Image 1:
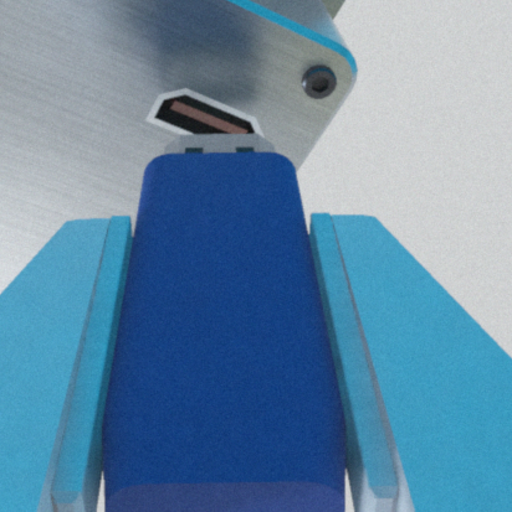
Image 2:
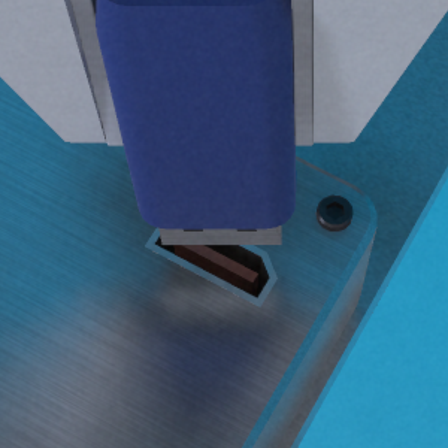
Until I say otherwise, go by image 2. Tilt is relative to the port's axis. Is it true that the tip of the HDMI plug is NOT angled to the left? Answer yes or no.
yes
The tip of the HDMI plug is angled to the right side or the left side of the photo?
It is angled to the right side.
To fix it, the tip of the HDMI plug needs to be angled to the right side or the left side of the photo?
It needs to be angled to the left side.
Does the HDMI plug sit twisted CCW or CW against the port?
It sits twisted 28° CCW.
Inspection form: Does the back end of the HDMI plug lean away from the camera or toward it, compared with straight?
The back end leans 2° away from the camera.
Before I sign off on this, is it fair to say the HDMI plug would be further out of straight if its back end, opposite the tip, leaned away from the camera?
Yes
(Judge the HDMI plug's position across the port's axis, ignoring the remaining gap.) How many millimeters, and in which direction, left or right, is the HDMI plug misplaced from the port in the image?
0.8 mm, right
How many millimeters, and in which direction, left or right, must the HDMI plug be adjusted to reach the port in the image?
0.8 mm, left
